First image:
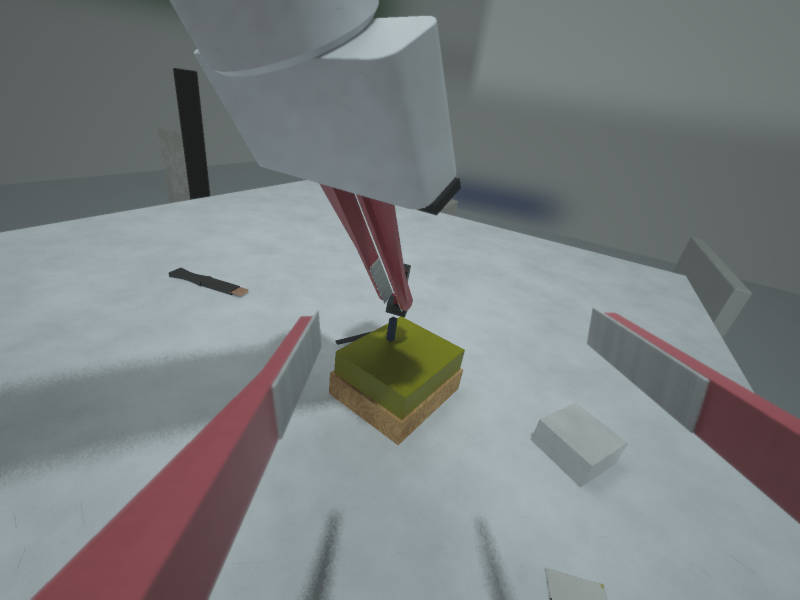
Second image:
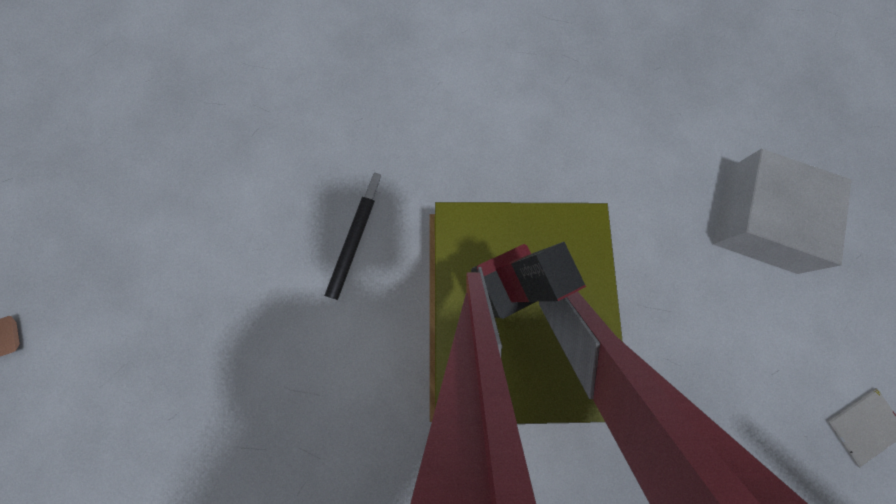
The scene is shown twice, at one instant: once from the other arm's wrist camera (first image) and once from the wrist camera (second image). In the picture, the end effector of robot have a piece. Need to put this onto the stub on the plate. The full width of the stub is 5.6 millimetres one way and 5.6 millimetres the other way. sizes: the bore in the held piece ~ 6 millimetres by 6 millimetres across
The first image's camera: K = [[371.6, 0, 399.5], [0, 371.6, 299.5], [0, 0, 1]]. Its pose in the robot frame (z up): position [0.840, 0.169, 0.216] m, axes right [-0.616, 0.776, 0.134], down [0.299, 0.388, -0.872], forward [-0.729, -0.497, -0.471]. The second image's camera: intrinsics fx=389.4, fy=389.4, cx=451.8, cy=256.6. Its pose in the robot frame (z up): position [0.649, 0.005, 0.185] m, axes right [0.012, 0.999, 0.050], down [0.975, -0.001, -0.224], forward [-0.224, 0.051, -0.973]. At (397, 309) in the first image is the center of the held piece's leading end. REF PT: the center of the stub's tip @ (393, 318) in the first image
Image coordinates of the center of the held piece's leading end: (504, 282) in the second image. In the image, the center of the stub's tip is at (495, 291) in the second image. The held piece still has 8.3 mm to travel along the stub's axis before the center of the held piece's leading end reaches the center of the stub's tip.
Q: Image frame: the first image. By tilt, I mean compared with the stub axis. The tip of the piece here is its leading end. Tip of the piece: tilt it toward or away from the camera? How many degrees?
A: Toward, 8°
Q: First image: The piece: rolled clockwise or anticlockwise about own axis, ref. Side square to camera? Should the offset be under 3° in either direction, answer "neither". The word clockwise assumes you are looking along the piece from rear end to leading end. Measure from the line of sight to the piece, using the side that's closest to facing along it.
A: clockwise
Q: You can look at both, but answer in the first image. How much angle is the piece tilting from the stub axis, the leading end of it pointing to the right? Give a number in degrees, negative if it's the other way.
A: -1
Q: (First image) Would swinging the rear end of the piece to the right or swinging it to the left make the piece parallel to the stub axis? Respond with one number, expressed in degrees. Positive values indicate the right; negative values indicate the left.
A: -1
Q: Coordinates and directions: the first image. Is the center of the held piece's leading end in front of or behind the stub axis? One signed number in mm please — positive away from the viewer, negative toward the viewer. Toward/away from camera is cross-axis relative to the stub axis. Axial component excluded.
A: 0.2
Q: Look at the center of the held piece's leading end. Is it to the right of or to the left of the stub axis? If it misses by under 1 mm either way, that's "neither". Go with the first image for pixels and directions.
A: right
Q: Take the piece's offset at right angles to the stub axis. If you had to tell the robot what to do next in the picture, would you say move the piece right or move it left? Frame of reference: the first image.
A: I'd say move it left.
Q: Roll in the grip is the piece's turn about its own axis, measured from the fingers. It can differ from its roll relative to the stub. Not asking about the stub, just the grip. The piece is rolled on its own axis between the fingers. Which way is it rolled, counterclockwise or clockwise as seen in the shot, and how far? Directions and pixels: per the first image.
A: Counterclockwise, 25°
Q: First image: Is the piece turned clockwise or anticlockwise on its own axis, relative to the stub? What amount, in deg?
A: 25° anticlockwise
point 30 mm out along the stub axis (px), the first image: (398, 284)
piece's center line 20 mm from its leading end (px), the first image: (401, 288)
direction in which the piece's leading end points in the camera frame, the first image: [-0.15, 0.79, 0.59]
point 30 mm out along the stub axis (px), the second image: (514, 273)
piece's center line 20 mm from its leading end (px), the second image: (528, 277)
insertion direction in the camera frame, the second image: [-0.05, 0.22, 0.97]
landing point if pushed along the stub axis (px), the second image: (499, 286)
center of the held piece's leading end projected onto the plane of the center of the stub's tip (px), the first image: (396, 318)
